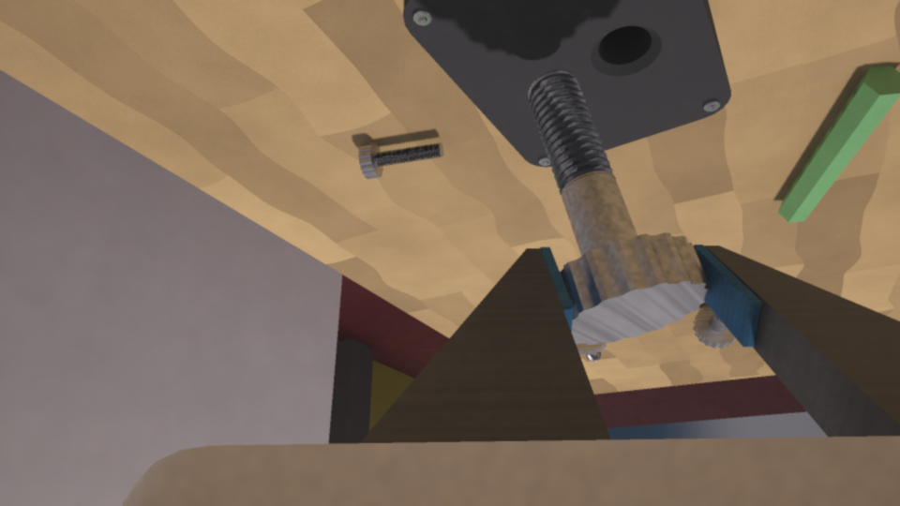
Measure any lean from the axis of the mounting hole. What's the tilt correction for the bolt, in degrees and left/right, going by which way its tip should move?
11° right

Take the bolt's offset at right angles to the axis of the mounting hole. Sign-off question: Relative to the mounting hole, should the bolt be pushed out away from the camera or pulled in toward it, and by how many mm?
Out away from the camera, 6.1 mm

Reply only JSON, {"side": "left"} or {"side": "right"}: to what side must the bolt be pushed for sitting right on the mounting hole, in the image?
{"side": "right"}

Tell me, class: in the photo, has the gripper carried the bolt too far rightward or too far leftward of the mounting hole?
It has carried it too far leftward.

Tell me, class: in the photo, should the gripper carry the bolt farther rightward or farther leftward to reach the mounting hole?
It should carry it farther rightward.
